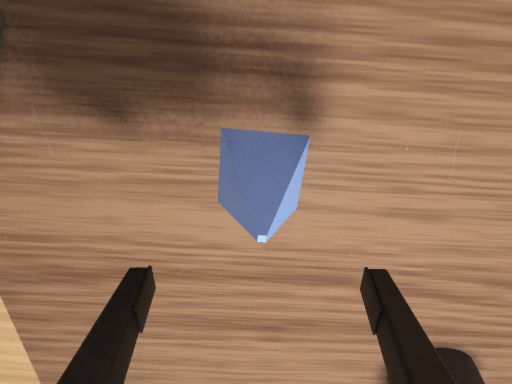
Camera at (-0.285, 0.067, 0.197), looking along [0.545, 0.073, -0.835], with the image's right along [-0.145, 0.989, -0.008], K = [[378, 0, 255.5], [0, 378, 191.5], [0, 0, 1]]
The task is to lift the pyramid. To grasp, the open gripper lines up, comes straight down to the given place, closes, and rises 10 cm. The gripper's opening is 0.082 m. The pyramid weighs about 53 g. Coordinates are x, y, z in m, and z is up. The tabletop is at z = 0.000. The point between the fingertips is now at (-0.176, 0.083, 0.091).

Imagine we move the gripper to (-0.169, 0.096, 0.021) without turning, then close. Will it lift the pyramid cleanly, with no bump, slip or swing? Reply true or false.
true

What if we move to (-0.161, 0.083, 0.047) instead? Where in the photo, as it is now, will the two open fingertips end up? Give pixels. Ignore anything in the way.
(174, 234) and (333, 235)

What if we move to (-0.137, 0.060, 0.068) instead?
(118, 292) and (282, 293)

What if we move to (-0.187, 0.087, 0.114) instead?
(150, 305) and (399, 307)

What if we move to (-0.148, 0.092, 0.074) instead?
(180, 294) and (353, 296)
